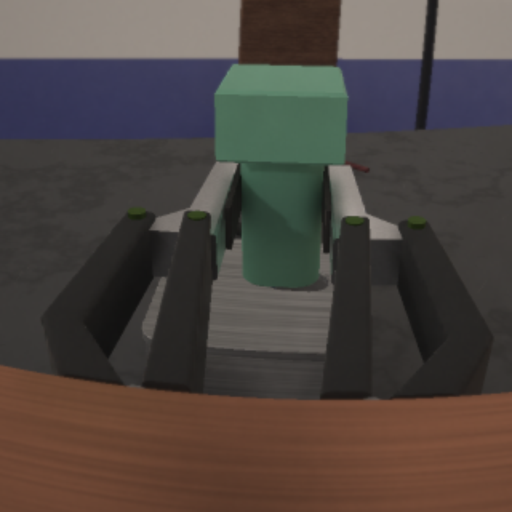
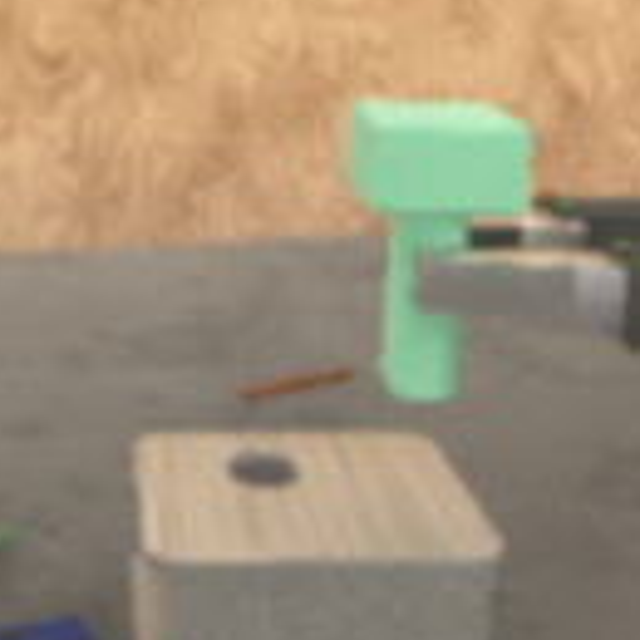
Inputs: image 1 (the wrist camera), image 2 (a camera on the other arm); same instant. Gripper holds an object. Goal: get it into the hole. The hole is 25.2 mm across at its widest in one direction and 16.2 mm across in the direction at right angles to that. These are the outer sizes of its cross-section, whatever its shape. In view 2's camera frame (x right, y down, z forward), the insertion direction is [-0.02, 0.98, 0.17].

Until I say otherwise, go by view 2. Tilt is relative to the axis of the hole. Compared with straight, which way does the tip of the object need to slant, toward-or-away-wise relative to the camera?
Toward the camera
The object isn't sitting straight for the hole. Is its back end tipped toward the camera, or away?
Toward
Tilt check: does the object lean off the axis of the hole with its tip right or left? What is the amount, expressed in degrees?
left, 1°
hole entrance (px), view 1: (296, 278)
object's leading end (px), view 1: (280, 275)
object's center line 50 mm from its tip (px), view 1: (282, 128)
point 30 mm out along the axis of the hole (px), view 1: (301, 210)
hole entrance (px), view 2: (262, 466)
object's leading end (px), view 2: (417, 383)
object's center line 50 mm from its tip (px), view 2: (432, 179)
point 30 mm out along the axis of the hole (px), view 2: (266, 348)
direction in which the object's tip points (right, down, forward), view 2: [-0.03, 0.98, 0.21]
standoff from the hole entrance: 23.2 mm
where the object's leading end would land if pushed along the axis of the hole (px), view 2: (413, 475)
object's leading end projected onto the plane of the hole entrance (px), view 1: (277, 332)
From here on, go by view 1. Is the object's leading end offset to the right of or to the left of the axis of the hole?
left
